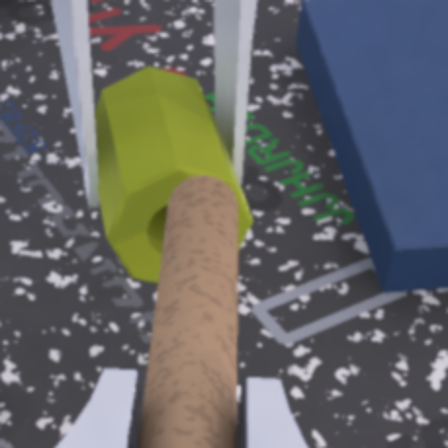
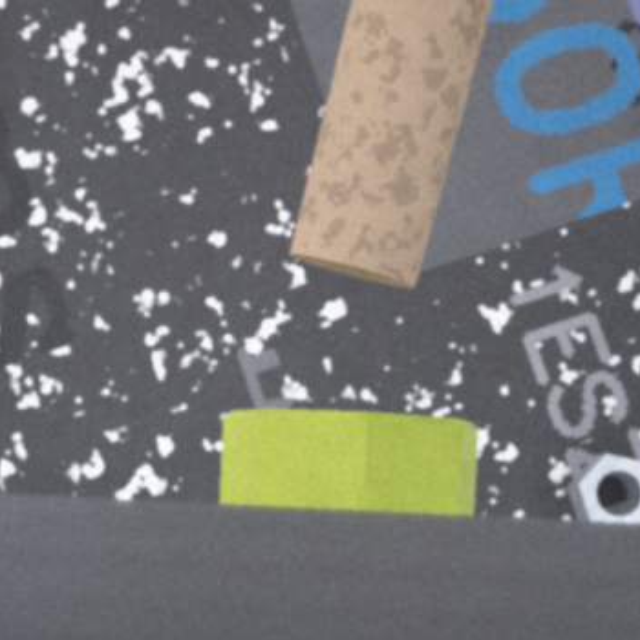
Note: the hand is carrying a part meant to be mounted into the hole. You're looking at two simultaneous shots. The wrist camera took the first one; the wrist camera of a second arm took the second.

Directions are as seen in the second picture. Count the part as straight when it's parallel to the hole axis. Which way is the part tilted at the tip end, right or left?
Left

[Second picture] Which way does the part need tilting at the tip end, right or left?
Right

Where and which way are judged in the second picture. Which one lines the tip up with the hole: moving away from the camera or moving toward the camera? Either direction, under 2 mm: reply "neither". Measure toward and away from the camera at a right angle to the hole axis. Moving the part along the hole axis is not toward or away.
away

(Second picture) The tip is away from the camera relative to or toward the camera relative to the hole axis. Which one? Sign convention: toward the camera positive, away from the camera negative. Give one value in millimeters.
14

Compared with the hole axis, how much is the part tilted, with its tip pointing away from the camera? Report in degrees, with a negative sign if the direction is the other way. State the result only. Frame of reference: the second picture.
8

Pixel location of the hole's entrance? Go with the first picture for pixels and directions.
(179, 229)

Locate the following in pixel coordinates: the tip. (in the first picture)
(202, 208)

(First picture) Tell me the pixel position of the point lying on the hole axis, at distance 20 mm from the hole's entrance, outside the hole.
(195, 288)

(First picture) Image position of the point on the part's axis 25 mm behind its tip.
(198, 271)

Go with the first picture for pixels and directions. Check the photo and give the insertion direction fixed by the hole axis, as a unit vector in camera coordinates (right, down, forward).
[-0.14, -0.71, 0.69]

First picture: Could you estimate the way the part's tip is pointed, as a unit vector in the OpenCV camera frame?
[0.06, -0.61, 0.79]

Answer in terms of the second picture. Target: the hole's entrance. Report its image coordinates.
(355, 417)

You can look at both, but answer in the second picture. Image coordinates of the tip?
(352, 271)

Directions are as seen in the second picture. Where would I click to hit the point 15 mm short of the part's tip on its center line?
(391, 120)

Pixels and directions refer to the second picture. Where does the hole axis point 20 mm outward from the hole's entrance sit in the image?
(363, 249)

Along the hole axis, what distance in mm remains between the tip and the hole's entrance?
14 mm

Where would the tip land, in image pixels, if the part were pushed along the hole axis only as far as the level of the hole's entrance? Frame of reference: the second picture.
(345, 410)

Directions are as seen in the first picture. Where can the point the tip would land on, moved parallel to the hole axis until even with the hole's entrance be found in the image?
(190, 168)
